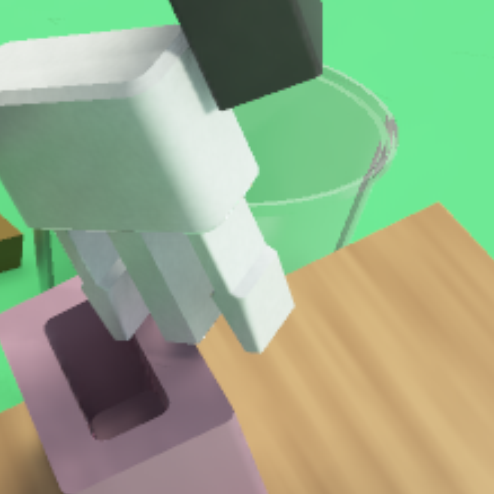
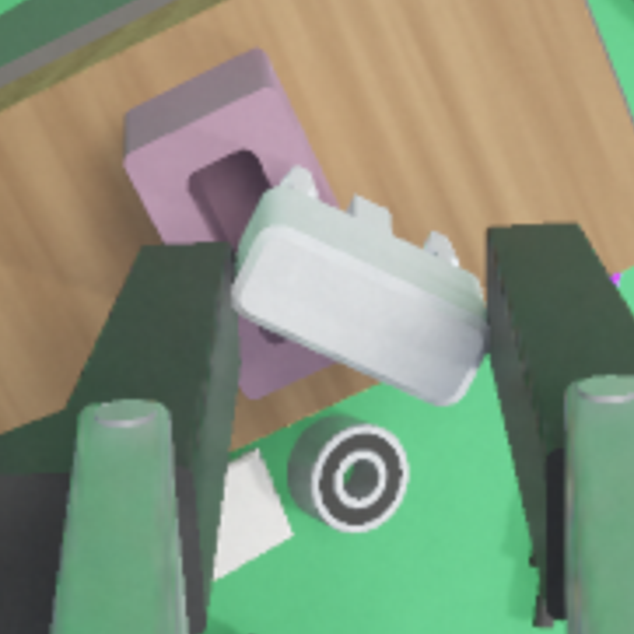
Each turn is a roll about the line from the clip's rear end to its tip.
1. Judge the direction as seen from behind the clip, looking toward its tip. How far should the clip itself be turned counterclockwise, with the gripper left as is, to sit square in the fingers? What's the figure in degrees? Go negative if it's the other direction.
29

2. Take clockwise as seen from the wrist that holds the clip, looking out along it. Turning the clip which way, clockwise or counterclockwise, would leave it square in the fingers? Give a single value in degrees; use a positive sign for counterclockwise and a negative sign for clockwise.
29

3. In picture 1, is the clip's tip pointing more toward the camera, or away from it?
away

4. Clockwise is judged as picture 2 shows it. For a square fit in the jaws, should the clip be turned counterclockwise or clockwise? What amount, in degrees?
counterclockwise, 29°
